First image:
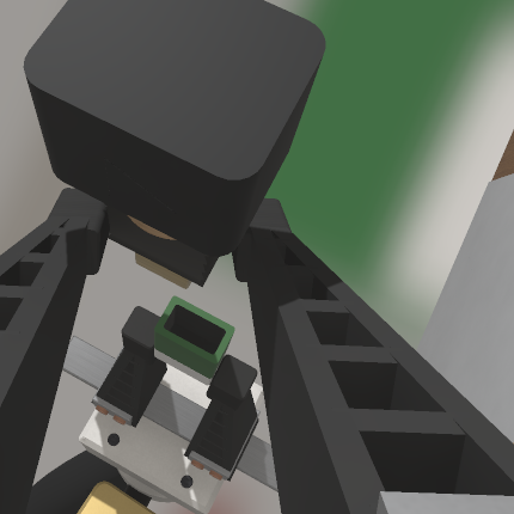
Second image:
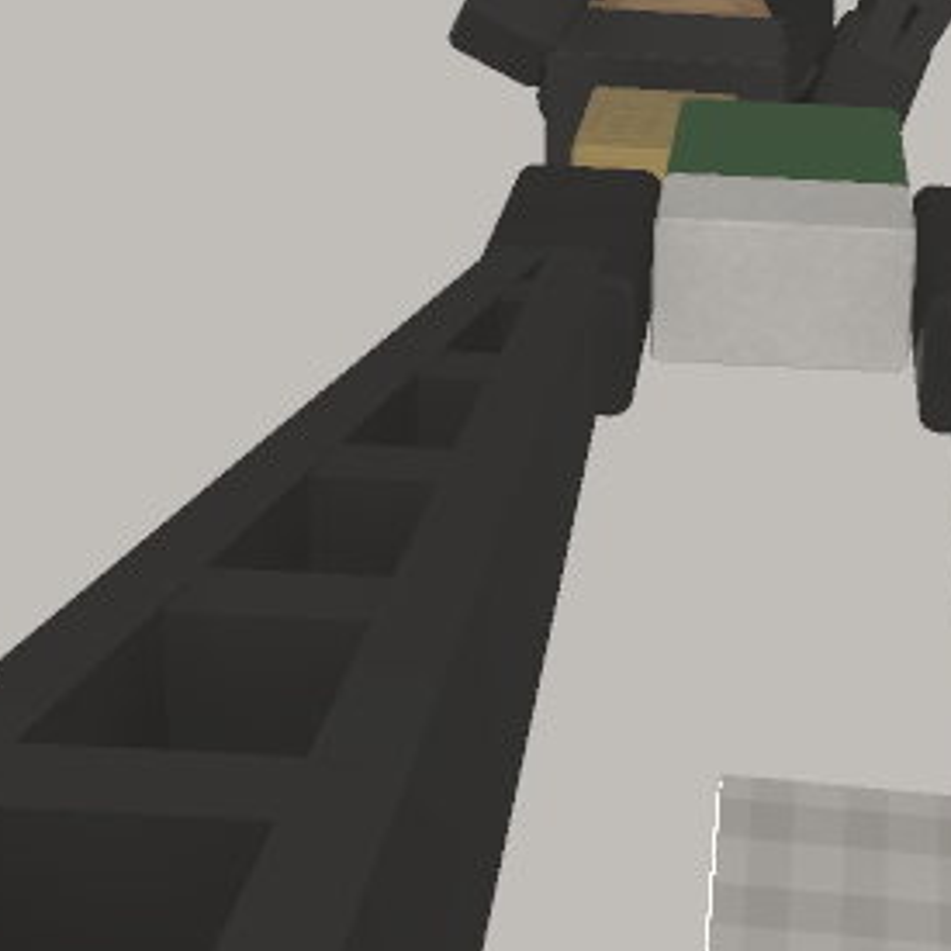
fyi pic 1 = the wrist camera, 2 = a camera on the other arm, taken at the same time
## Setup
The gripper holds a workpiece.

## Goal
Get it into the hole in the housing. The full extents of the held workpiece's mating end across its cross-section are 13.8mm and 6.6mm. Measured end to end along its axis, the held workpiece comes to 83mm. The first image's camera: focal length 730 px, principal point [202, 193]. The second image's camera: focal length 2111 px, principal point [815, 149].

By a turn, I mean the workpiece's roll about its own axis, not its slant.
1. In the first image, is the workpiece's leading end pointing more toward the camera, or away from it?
away

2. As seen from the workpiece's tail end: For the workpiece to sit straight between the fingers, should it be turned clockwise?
no
